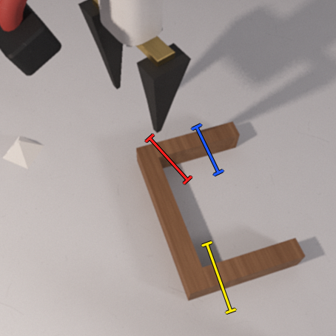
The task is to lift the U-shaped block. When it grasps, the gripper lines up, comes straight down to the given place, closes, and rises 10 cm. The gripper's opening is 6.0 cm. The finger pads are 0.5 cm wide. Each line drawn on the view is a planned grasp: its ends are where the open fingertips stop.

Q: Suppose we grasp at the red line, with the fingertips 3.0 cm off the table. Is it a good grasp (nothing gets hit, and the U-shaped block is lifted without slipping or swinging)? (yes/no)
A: no
